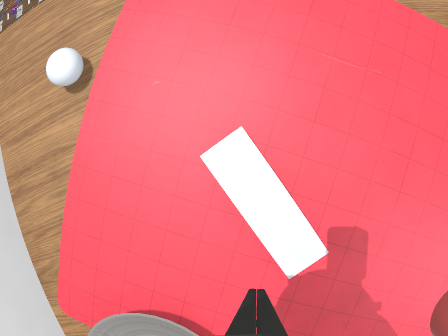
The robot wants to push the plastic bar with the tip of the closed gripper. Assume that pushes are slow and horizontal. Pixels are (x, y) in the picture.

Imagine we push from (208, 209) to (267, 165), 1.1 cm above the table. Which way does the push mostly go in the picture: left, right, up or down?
right

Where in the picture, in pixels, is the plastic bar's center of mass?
(266, 204)

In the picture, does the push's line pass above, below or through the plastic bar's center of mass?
Above it

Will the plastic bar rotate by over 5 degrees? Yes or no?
Yes
